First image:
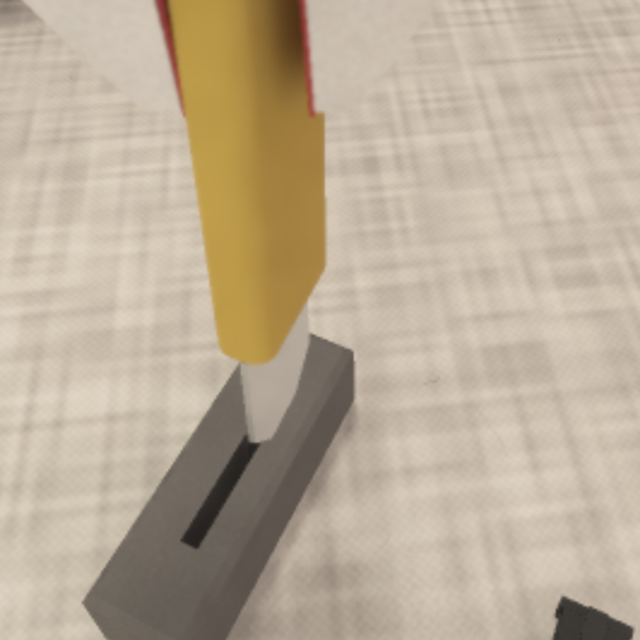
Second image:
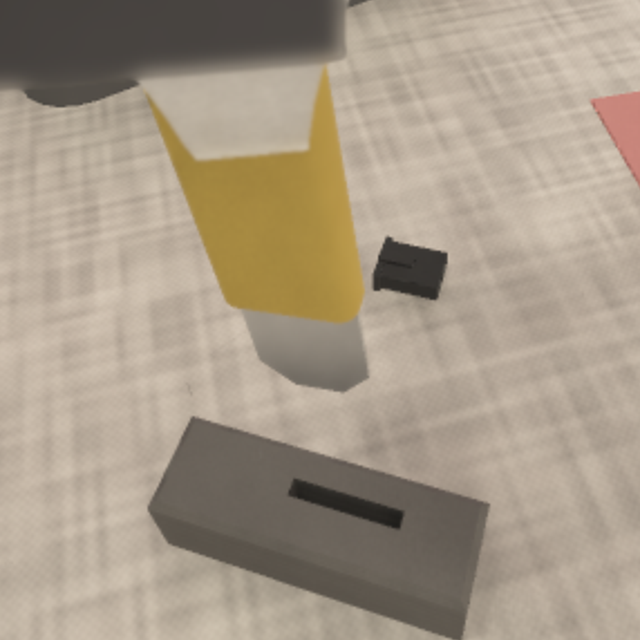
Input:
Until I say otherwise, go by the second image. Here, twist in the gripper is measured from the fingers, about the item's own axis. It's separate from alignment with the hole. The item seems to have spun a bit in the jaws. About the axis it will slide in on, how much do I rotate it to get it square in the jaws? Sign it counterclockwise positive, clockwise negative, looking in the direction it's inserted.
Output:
21°
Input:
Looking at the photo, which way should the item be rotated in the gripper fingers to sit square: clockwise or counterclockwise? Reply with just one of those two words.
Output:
counterclockwise
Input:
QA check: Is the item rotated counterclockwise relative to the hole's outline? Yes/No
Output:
Yes
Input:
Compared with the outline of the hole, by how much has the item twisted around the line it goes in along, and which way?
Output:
Anticlockwise, 4°.
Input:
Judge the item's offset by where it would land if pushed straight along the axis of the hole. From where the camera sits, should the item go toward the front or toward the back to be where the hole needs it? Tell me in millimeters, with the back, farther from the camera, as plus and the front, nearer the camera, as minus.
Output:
-13.3 mm
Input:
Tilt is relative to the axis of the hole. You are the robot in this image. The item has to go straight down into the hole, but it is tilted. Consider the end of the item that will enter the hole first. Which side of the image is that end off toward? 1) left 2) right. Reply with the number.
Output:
2
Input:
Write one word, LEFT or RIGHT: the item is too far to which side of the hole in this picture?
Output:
LEFT
